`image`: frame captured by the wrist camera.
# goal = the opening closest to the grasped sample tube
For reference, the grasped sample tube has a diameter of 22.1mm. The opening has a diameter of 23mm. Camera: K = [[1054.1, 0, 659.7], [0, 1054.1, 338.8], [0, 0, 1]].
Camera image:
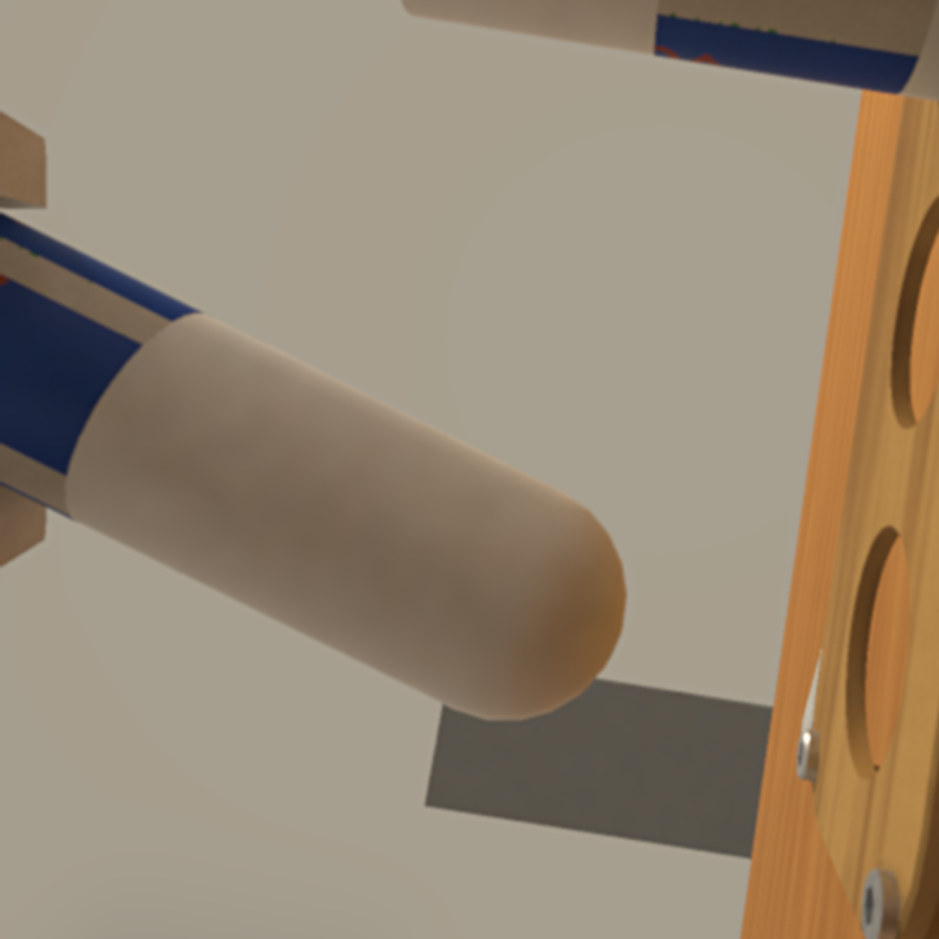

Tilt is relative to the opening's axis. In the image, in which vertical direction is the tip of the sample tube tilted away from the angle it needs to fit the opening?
Down

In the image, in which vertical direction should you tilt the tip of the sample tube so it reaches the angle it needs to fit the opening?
Up

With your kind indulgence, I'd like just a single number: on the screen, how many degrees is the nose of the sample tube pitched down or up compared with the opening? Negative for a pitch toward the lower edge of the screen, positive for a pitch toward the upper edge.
-17°

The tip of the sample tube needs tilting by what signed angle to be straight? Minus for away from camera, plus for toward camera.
+5°

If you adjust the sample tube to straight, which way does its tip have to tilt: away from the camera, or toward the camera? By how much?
Toward the camera, 5 degrees

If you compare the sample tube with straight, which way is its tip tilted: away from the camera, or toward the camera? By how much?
Away from the camera, 5 degrees

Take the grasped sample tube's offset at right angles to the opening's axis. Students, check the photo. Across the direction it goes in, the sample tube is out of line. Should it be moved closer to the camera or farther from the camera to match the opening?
Closer

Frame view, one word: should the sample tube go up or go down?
up

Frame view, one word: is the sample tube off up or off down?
down

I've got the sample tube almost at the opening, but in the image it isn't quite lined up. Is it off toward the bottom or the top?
bottom
